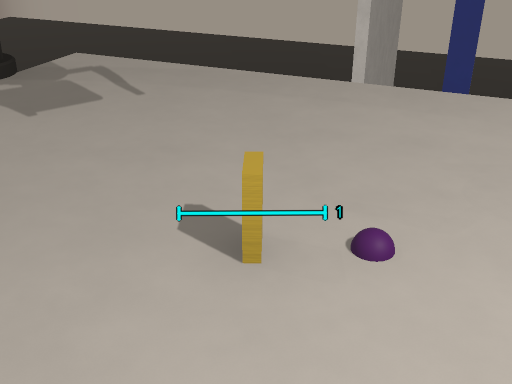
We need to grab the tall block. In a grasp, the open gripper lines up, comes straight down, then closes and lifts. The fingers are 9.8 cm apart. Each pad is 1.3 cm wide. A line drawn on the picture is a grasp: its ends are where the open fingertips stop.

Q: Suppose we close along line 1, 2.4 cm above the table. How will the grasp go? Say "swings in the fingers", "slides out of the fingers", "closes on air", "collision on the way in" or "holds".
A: holds
